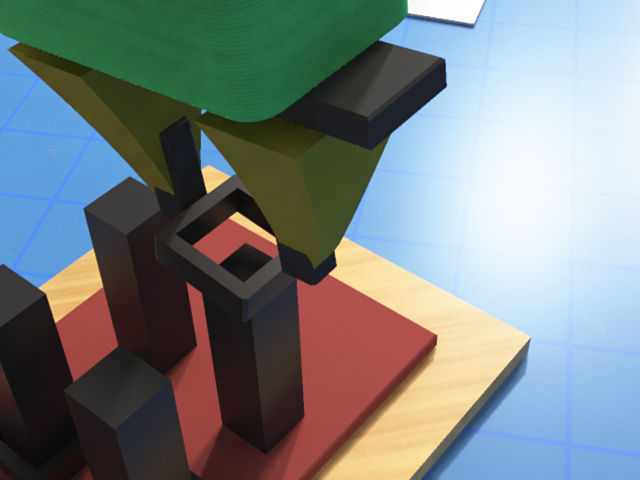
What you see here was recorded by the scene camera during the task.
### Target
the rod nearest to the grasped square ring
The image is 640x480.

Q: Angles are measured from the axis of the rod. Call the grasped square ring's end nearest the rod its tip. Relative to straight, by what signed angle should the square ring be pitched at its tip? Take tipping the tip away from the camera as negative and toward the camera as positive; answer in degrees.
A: +5°

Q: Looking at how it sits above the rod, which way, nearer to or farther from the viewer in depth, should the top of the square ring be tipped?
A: Away from the viewer

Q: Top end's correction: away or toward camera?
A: away

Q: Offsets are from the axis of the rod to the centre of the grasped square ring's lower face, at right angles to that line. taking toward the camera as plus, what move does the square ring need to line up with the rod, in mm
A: +1.5 mm

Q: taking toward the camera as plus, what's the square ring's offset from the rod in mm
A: -1.5 mm

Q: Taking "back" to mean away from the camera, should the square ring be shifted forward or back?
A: forward

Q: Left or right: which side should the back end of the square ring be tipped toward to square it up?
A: Left

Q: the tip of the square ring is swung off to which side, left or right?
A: left

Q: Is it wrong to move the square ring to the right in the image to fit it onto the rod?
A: No

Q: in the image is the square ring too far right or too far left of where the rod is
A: too far left
